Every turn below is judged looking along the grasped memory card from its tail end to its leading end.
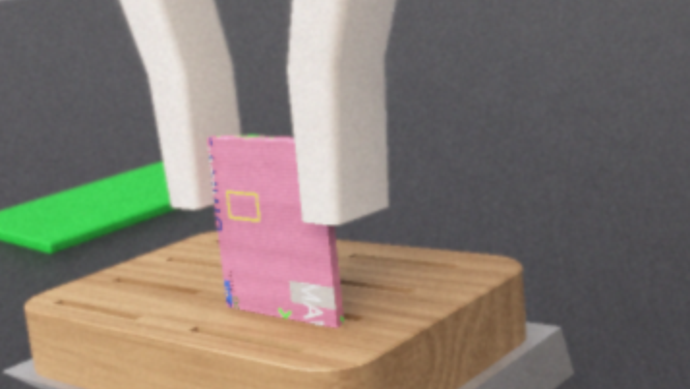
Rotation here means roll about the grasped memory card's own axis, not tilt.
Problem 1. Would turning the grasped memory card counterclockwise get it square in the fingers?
No
